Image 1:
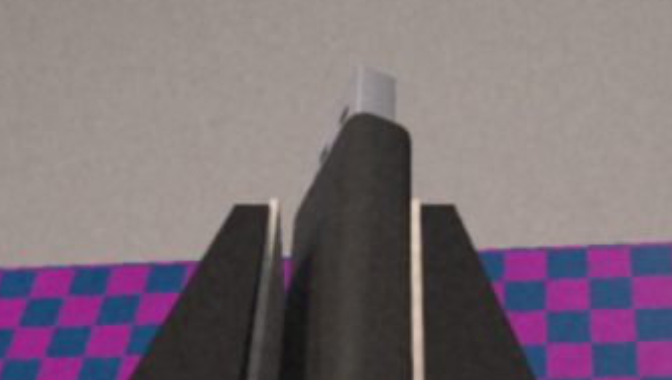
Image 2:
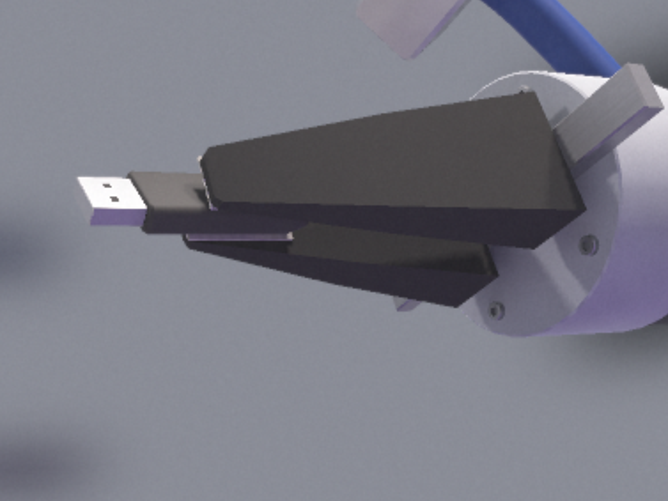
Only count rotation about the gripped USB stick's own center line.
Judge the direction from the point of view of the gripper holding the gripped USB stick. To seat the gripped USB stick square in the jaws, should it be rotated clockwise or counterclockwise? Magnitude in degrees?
25° counterclockwise

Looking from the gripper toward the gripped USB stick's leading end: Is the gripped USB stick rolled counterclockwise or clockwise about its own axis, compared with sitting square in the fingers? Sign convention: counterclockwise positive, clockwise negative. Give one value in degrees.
-25

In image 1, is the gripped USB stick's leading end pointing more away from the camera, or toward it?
Away
